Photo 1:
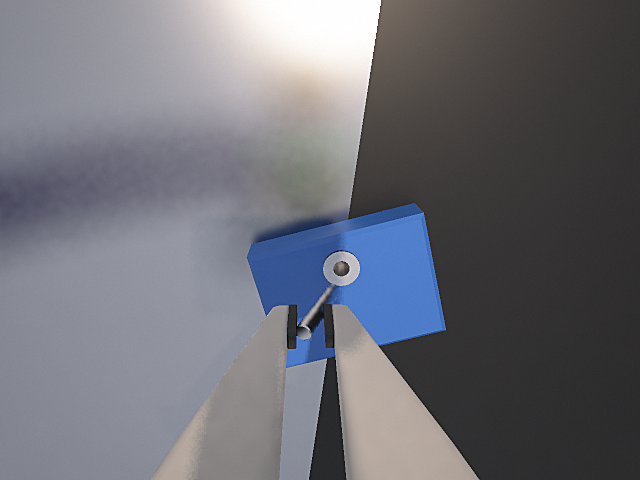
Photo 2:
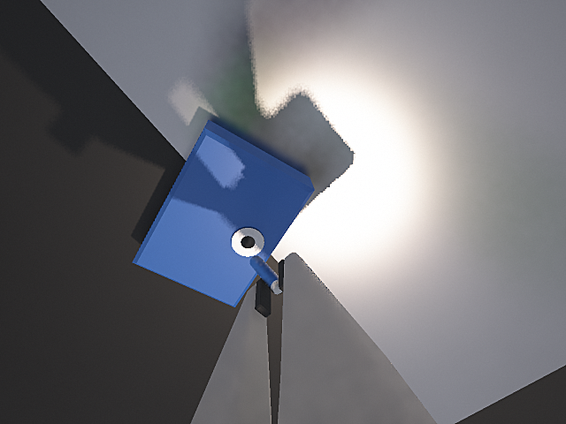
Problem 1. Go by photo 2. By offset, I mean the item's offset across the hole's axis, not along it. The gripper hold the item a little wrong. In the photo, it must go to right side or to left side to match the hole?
Left side

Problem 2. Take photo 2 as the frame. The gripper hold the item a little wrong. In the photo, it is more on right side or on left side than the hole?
Right side

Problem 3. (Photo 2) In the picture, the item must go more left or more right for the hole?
More left

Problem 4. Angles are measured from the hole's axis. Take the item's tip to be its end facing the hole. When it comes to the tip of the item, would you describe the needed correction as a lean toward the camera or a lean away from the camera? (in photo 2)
Toward

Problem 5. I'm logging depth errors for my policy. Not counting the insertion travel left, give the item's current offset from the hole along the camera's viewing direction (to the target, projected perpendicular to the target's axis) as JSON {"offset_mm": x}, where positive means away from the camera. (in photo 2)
{"offset_mm": -2.7}

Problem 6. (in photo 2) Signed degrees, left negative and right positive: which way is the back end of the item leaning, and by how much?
+13°

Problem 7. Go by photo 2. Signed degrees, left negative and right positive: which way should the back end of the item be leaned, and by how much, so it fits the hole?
-13°

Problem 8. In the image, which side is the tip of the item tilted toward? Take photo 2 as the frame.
Left
